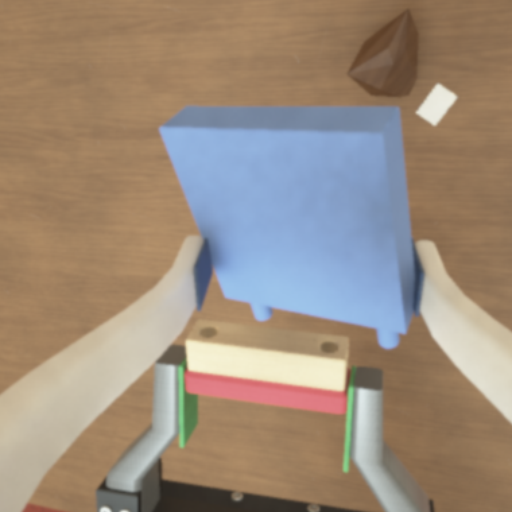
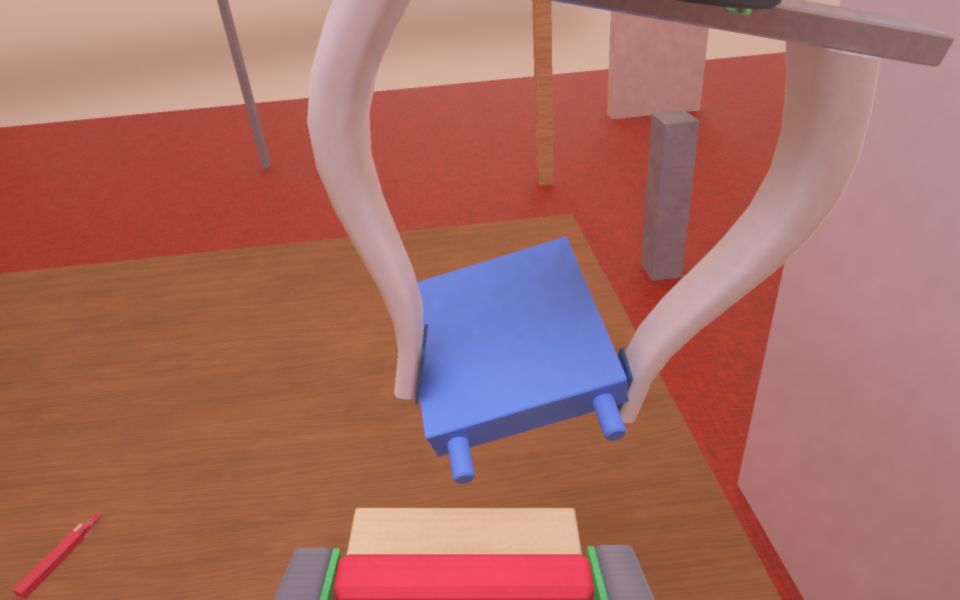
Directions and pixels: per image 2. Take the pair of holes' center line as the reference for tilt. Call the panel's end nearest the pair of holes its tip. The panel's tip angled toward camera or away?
away
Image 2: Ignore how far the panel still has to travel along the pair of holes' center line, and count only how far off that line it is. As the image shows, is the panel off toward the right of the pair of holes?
Yes
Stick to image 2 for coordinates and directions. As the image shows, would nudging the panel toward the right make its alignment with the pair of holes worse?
Yes
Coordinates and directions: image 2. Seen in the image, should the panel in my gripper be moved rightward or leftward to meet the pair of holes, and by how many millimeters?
Leftward, 21 mm
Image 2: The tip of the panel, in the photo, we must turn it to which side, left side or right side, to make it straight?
left
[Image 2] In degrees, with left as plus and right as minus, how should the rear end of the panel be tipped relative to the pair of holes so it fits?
-9°
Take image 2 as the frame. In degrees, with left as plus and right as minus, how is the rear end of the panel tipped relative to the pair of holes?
+9°
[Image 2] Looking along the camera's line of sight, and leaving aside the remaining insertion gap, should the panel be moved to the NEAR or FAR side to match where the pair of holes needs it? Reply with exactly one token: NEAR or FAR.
FAR
